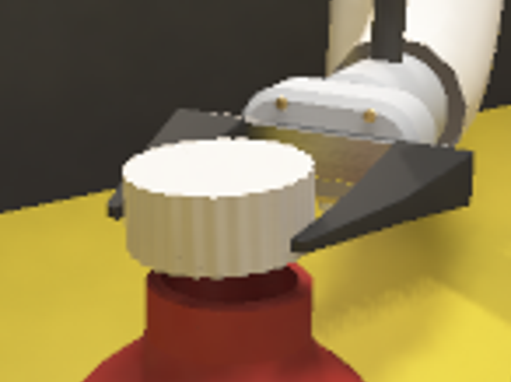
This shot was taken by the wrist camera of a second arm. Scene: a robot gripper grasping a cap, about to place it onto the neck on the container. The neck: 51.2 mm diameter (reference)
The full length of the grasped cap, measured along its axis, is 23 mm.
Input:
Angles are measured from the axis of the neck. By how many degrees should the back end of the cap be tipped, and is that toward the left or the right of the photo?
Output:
4°, toward the right.
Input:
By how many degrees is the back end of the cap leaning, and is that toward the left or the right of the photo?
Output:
4°, toward the left.
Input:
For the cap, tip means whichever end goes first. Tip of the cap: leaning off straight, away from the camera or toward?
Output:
Away
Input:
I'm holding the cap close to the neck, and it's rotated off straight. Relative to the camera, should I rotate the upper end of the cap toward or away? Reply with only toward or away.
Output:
away
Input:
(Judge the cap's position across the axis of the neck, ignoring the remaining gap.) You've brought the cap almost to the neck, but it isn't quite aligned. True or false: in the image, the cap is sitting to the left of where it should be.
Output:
True
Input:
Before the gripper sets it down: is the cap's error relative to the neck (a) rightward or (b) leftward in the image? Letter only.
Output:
b
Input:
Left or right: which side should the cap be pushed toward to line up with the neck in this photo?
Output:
right
